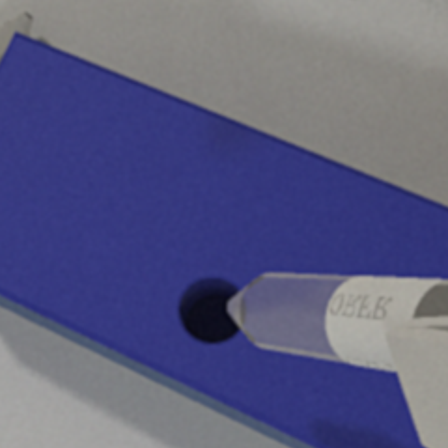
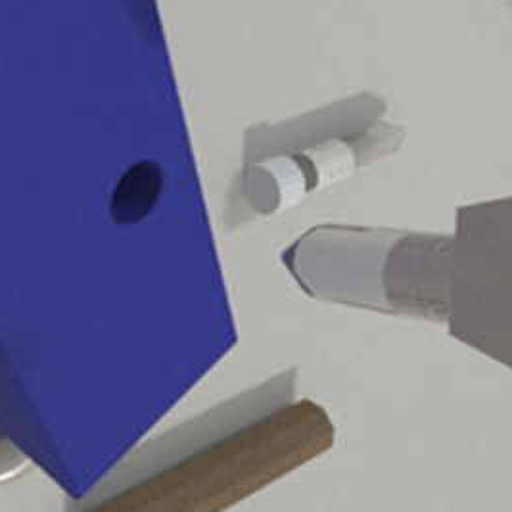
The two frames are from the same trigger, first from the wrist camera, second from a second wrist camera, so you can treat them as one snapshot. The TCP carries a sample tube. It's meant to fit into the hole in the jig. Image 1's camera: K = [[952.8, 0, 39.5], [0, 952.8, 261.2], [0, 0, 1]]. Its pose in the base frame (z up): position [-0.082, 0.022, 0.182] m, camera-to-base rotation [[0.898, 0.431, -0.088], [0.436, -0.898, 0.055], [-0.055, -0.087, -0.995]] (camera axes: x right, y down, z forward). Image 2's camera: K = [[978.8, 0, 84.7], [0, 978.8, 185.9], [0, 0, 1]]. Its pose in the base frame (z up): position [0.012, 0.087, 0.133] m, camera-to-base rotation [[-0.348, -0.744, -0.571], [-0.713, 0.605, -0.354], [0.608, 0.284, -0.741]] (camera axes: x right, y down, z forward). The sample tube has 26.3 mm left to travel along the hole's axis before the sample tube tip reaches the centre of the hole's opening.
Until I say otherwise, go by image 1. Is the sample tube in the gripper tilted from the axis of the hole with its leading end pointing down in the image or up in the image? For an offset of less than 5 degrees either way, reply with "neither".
Up
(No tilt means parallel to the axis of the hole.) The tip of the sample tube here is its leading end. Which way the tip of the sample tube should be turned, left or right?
It should be turned to the right.
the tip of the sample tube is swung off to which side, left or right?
left
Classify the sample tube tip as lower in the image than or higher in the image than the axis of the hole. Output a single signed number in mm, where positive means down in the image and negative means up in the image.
2.5
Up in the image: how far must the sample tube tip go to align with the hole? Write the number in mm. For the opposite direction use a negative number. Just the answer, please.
2.5
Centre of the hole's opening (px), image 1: (212,310)
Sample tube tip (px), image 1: (235,307)
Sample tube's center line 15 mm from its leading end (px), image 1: (310,315)
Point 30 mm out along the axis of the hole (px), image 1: (207,283)
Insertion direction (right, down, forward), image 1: [0.20, 0.15, 0.97]
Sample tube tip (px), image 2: (289,256)
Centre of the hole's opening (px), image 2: (138,194)
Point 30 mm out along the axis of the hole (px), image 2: (312,295)
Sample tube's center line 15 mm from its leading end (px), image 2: (367,268)
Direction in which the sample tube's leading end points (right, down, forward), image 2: [-0.35, -0.01, 0.94]
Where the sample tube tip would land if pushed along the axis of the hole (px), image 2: (136,170)
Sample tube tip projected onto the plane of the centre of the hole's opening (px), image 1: (234,326)
